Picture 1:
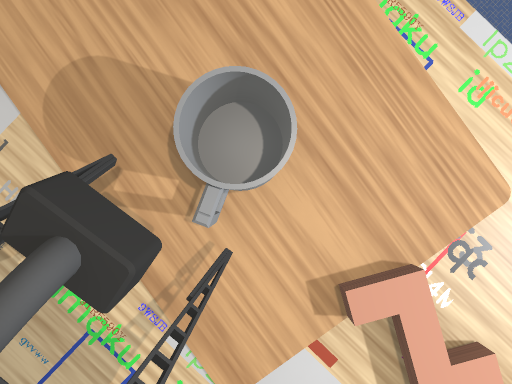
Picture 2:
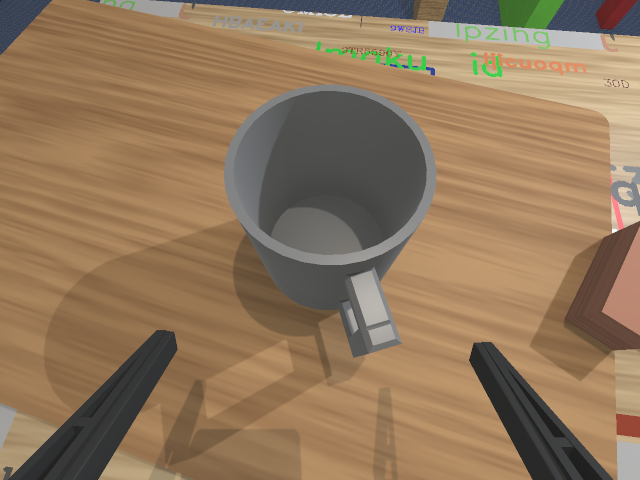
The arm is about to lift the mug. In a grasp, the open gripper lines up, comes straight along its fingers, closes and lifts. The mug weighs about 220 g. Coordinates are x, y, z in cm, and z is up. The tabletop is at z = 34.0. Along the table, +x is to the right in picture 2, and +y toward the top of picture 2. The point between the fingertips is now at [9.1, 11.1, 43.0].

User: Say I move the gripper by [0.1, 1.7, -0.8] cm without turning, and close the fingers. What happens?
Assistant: The fingers miss it, and close on air.
